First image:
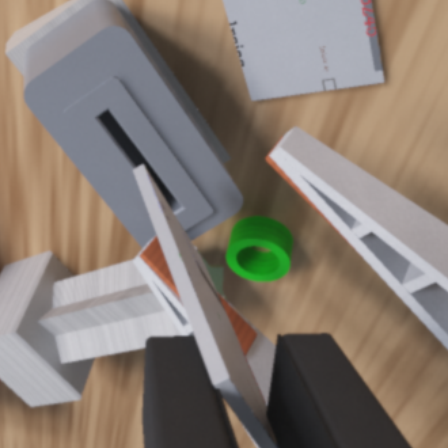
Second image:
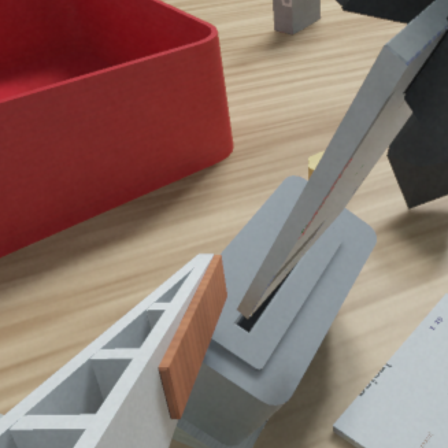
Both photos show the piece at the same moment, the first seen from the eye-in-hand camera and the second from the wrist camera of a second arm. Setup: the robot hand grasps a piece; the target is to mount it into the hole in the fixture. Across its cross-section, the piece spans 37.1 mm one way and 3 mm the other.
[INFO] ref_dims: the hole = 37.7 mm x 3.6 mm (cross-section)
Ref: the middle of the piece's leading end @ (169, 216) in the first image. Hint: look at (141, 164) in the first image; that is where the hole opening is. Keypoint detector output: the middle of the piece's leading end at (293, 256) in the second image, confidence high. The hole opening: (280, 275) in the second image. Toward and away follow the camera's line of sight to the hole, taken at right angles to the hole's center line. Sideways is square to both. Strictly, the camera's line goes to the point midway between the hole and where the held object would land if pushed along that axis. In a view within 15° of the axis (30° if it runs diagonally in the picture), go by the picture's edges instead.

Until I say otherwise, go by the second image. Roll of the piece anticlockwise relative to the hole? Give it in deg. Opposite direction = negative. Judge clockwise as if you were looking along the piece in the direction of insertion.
-5
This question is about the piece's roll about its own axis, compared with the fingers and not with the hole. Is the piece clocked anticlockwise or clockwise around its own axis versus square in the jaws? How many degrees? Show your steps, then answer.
Across its leading end, its midline runs from (288, 252) to (298, 261)
Square in the fingers, that would run from (291, 250) to (296, 262)
So it's rolled about 30° anticlockwise
So: anticlockwise, 30°
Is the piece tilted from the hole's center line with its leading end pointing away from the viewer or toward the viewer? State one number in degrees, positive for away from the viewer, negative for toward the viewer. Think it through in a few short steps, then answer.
Leading end at (293, 256)
30 mm back along its center line: (347, 175)
If it were straight, that would be at (357, 162)
The difference has a component of 14.8 px toward the viewer
At about 3.57 px/mm, that's 14.8 / 3.57 = 4.1 mm
Its rear end leans asin(4.1 / 30) = 8° that way, so its leading end points away from the viewer
So: 8
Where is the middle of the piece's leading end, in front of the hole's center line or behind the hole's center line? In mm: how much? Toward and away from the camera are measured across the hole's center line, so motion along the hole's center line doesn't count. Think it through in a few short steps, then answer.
The second image: leading end at (293, 256), hole at (280, 275)
The first image: leading end at (169, 216), hole at (141, 164)
Let g be the gap along the axis, d the offset away from the second image's camera, and s the offset to the right in the second image
s ≈ 0.1 mm
In the second image it looks 5.1 mm out along the axis: 0.63 g + 0.78 d = 5.1
In the first image it looks 15.0 mm out along the axis: 0.46 g - 0.85 d - 0.26 s = 15.0
Solving: g = 18.0 mm, d = -8.0 mm
So: in front, 8.0 mm
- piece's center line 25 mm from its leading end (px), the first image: (196, 281)
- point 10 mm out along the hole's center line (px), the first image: (147, 180)
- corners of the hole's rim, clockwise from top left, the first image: (97, 117), (108, 110), (182, 208), (171, 214)
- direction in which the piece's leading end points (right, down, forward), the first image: [-0.12, -0.53, 0.84]
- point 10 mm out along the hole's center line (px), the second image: (294, 254)
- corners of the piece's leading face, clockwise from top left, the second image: (332, 204), (341, 212), (247, 319), (236, 310)
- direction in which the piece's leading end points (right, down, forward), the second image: [-0.37, 0.40, 0.84]
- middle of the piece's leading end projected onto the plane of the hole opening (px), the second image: (266, 297)
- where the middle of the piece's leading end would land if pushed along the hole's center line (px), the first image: (157, 184)
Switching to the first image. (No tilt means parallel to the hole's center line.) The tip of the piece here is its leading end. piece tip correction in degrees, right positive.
2
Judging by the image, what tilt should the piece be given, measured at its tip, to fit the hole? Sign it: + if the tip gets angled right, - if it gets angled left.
2°
